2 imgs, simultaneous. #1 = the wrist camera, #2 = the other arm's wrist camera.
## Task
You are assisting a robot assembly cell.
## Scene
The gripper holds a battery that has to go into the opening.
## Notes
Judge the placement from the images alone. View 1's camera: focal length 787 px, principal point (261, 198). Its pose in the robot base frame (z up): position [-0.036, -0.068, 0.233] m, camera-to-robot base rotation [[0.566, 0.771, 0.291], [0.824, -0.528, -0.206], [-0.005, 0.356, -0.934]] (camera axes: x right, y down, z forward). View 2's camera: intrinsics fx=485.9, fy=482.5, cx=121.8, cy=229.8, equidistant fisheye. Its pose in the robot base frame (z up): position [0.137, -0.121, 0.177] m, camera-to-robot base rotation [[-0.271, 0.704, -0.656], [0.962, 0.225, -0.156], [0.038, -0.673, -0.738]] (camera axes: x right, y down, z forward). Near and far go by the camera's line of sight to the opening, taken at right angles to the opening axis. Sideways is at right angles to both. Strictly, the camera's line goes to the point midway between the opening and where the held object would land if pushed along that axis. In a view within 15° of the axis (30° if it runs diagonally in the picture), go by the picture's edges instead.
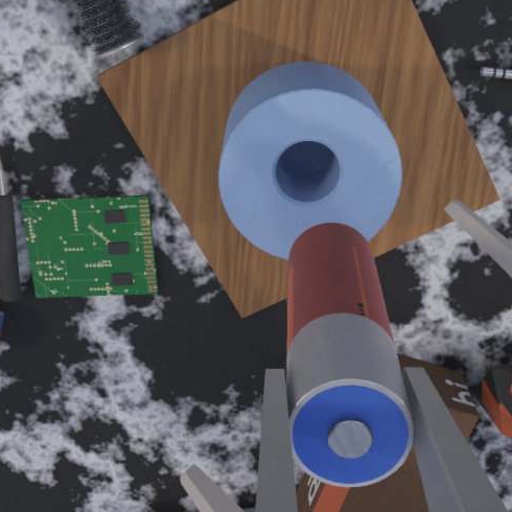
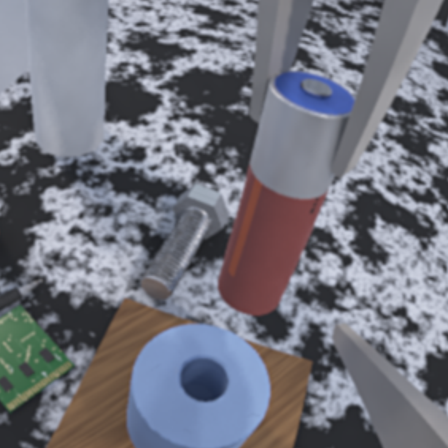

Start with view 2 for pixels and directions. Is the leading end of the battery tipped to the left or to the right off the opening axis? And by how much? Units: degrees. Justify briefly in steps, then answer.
Leading end at (249, 288)
50 mm back along its center line: (293, 162)
If it were straight, that would be at (296, 167)
The difference has a component of 3.9 px to the left
At about 4.08 px/mm, that's 3.9 / 4.08 = 1.0 mm
Its tail end leans asin(1.0 / 50) = 1° that way, so its leading end points to the right
Answer: 1° right

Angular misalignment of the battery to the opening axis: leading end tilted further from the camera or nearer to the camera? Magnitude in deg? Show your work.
If it were straight, the battery would be seen about 39° from end-on
It's seen about 41° from end-on
Its tail end leans 41 - 39 = 2° further from the camera, so its leading end points nearer to the camera
Answer: 2° nearer

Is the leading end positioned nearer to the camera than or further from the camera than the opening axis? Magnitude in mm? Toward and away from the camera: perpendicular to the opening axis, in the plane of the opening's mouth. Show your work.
View 2: leading end at (249, 288), opening at (204, 378)
View 1: leading end at (330, 261), opening at (307, 173)
Let g be the gap along the axis, d the offset away from view 2's camera, and s the offset to the right in view 2
s ≈ 2.2 mm
In view 2 it looks 31.2 mm out along the axis: 0.46 g + 0.89 d - 0.01 s = 31.2
In view 1 it looks 22.5 mm out along the axis: 0.33 g - 0.92 d - 0.23 s = 22.5
Solving: g = 68.6 mm, d = -0.4 mm
Answer: 0.4 mm nearer
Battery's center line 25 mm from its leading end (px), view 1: (335, 308)
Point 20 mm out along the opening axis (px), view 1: (311, 194)
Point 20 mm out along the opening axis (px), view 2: (214, 357)
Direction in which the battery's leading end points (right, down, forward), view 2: [-0.04, 0.70, 0.71]
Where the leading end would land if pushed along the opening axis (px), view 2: (209, 380)
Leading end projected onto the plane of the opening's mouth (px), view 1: (314, 171)
